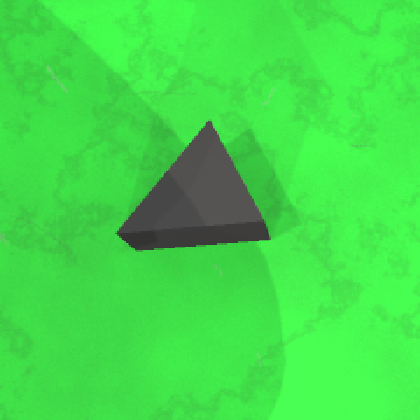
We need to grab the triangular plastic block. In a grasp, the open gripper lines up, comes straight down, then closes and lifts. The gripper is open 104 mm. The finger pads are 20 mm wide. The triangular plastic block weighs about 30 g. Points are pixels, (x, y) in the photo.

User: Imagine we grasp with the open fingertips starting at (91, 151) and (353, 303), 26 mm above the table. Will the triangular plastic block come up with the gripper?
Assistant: Yes.
